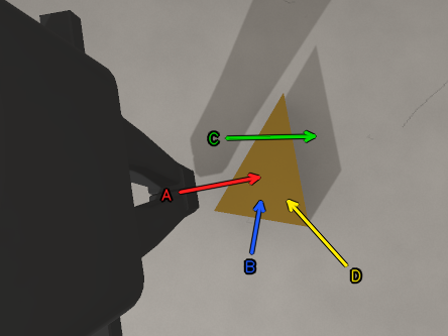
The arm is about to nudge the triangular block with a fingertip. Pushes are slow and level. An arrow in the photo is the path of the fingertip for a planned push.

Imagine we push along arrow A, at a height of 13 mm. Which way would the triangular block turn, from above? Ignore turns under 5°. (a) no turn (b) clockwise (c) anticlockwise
c
